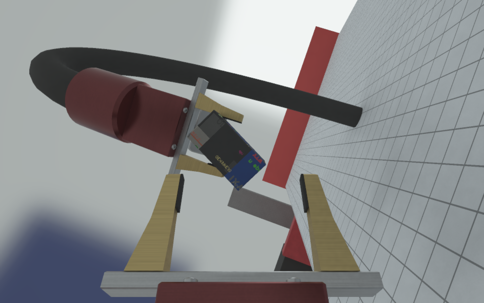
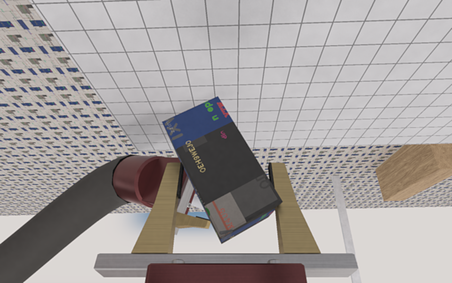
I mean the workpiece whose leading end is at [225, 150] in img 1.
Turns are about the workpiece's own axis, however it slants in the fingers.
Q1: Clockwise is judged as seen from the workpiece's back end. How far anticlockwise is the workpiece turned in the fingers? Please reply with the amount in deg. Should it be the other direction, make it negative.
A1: 28
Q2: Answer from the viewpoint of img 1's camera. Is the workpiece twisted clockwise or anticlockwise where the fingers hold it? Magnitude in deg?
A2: Clockwise, 28°
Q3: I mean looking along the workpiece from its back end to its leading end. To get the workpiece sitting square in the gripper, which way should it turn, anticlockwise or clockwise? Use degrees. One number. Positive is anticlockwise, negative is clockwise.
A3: -28
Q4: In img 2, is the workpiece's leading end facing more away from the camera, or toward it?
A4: Away
